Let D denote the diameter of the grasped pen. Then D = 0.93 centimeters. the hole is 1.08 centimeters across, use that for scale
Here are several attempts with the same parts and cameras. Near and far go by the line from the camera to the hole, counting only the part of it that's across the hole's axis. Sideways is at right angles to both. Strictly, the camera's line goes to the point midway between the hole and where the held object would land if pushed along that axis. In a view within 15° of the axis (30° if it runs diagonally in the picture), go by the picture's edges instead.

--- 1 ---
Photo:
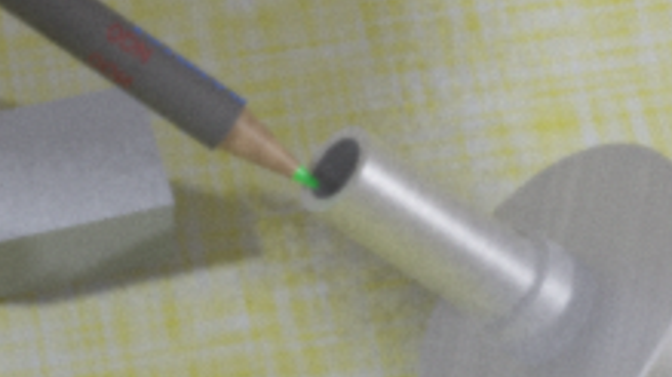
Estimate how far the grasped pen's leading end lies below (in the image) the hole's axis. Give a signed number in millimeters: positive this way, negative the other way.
+4
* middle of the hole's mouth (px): [335, 168]

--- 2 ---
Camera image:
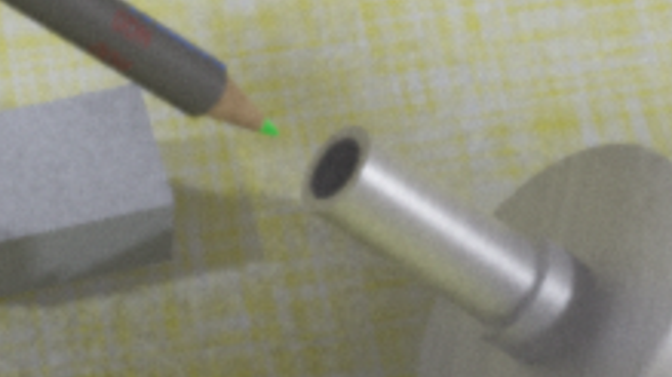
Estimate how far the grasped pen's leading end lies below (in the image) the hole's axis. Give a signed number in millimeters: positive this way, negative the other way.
+1
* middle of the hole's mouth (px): [335, 168]

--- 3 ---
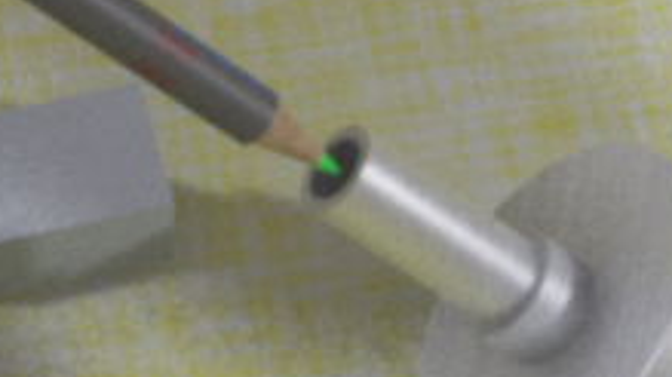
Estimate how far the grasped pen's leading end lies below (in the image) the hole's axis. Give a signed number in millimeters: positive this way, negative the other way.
0
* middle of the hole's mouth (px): [335, 168]

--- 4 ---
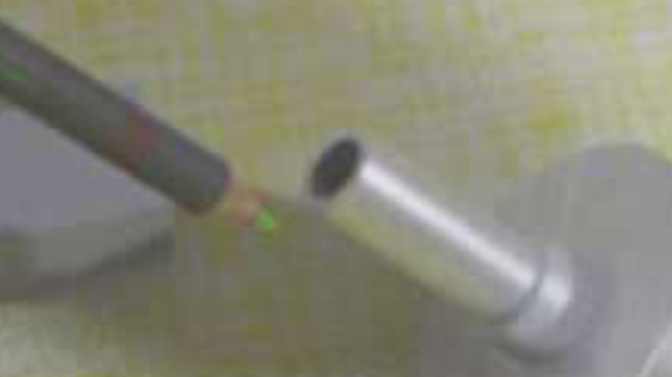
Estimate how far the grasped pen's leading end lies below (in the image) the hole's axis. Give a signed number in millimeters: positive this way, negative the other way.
+12
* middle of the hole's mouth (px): [335, 168]

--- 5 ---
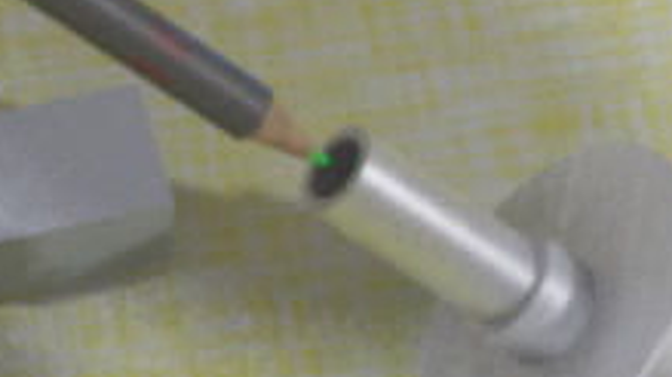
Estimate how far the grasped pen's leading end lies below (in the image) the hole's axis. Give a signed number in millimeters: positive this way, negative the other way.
0
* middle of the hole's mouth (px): [335, 168]

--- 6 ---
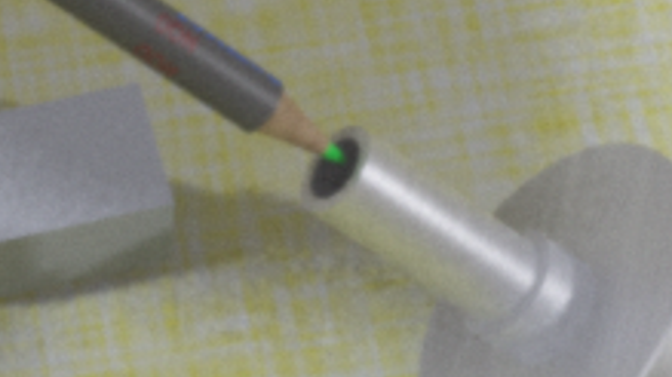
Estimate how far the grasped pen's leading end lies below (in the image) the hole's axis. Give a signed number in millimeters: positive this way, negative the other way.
-2
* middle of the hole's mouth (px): [335, 168]

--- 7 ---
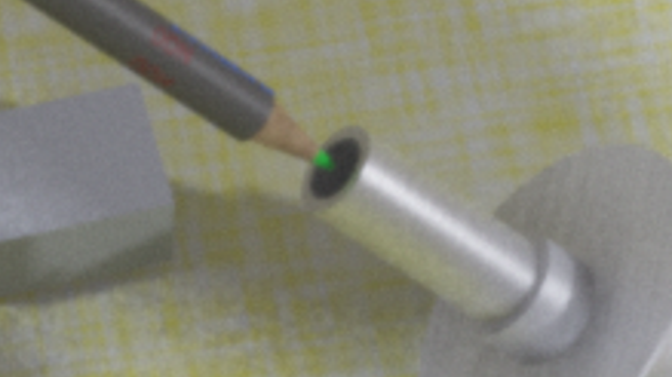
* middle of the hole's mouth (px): [335, 168]

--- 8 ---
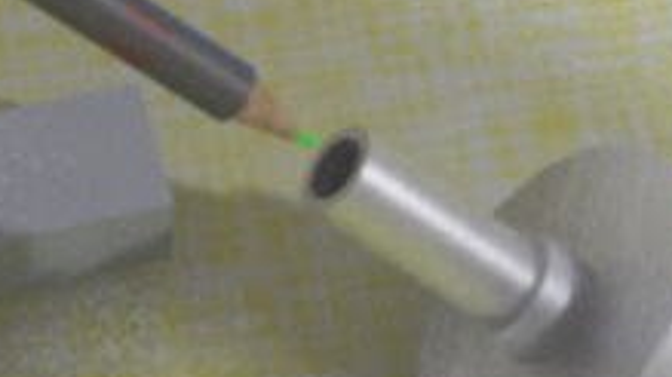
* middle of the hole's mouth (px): [335, 168]
